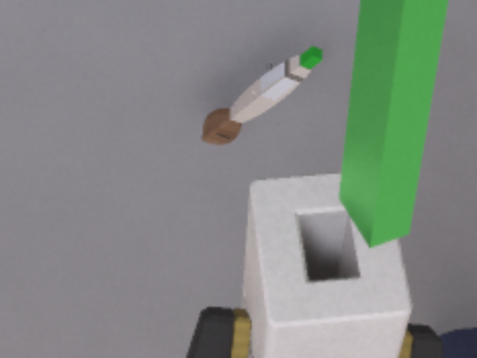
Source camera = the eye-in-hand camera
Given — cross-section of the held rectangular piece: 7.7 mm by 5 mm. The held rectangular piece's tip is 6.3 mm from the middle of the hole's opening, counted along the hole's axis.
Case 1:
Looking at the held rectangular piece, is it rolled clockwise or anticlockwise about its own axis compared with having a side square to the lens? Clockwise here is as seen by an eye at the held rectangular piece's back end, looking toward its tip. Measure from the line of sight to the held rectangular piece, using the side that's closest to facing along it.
Anticlockwise
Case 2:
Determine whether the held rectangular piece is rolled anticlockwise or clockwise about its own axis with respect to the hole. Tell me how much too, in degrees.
17° anticlockwise
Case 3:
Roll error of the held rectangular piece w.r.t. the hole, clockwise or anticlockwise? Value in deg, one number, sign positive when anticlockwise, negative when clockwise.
17
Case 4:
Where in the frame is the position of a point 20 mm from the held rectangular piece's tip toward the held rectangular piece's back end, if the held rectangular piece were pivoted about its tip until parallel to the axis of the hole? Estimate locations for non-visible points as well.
[393, 118]
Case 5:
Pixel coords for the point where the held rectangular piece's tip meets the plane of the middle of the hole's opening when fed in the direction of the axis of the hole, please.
[367, 242]
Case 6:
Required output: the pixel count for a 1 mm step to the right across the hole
8.6
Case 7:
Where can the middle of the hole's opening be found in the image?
[329, 243]
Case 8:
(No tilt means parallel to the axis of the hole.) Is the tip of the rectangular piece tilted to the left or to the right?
The tip is tilted to the right.
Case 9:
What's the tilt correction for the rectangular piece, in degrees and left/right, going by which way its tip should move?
2° left
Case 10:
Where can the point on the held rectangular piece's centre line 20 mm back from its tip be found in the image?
[390, 96]
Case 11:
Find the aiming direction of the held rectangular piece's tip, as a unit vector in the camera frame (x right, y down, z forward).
[-0.04, 0.74, 0.67]
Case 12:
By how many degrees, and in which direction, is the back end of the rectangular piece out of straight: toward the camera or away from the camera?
8°, away from the camera
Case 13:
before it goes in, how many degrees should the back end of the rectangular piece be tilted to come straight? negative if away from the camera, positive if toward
+8°
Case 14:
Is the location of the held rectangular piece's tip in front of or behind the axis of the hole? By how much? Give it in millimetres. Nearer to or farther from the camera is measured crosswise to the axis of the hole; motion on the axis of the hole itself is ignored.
1.1 mm behind
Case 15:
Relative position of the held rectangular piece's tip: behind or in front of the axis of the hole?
Behind
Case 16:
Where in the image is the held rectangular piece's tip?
[373, 216]
